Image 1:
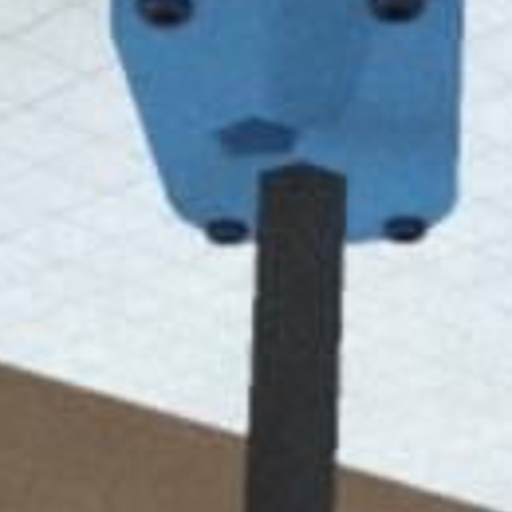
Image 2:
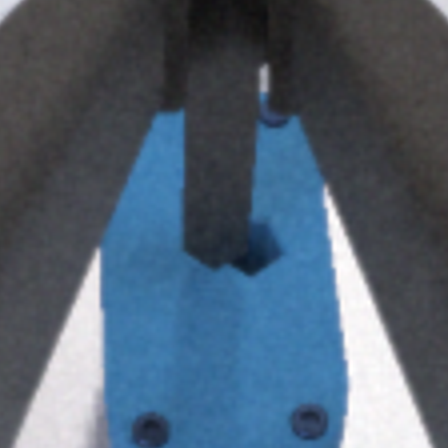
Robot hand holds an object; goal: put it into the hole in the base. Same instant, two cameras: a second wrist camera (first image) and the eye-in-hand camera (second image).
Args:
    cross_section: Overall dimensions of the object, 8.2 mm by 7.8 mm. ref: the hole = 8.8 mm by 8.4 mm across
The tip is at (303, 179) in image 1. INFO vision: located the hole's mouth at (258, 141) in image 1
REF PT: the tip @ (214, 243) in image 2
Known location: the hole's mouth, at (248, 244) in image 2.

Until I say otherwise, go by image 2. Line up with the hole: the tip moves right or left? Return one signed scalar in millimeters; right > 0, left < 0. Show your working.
Tip at (214, 243), hole at (248, 244)
Gap along the axis ≈ 5.2 mm
Pushed straight in, it lands at (214, 265)
Its miss has a component of 33.2 px left
Scale that way ≈ 7.86 px/mm
Offset = 33.2 / 7.86 = 4.2 mm
Final answer: 4.2

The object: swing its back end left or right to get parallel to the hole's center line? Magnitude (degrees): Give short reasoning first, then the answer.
Tip at (214, 243)
30 mm back along its center line: (222, 93)
If it were straight, that would be at (215, 92)
The difference has a component of 7.6 px right
At about 9.11 px/mm, that's 7.6 / 9.11 = 0.8 mm
Its back end leans asin(0.8 / 30) = 2° that way, so its tip points left
Final answer: Left, 2°

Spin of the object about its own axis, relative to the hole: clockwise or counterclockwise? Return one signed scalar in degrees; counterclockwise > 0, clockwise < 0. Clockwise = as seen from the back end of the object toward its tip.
-5

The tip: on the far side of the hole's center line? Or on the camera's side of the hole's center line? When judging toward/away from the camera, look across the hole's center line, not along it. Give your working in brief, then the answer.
Image 2: tip at (214, 243), hole at (248, 244)
Image 1: tip at (303, 179), hole at (258, 141)
Let g be the gap along the axis, d the offset away from image 2's camera, and s the offset to the right in image 2
s ≈ -4.2 mm
In image 2 it looks 0.0 mm out along the axis: 0.55 g + 0.83 d + 0.02 s = 0.0
In image 1 it looks 3.3 mm out along the axis: 0.91 g + 0.42 d = 3.3
Solving: g = 5.2 mm, d = -3.3 mm
Final answer: Camera's side
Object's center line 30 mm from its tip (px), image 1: (290, 493)
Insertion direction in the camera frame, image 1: [0.01, -0.99, 0.16]
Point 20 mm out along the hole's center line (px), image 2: (251, 151)
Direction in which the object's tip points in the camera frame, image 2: [-0.05, 0.67, 0.74]
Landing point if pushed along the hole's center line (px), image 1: (303, 126)

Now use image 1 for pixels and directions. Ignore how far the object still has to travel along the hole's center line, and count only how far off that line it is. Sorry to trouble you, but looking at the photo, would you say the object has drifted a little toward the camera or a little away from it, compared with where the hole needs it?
toward

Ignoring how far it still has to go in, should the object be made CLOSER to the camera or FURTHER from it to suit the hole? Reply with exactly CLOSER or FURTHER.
FURTHER

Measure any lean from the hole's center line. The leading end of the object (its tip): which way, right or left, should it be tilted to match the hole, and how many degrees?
Left, 2°

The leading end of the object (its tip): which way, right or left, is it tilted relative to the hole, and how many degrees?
Right, 2°
